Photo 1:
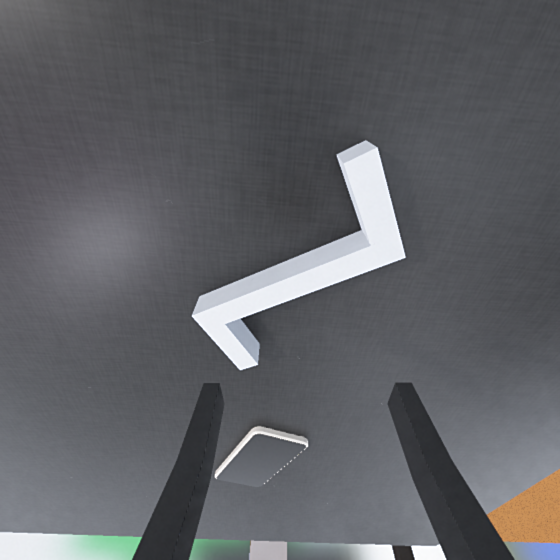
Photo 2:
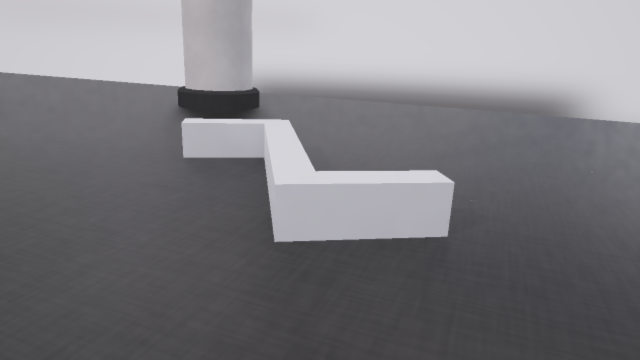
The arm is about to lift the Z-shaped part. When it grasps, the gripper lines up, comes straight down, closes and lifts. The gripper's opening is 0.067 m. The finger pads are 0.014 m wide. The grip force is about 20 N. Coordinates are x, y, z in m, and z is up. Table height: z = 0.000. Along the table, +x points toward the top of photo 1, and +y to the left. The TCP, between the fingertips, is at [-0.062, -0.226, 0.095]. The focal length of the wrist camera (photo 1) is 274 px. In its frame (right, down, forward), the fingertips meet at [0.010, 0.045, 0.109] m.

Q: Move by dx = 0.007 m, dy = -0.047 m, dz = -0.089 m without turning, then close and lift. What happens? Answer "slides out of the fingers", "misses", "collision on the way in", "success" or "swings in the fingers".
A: collision on the way in

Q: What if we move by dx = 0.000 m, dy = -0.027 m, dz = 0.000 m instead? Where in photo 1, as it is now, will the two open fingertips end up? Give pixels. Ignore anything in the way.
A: [289, 394] and [459, 393]

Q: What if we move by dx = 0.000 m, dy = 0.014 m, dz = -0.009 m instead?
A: [193, 374] and [350, 373]
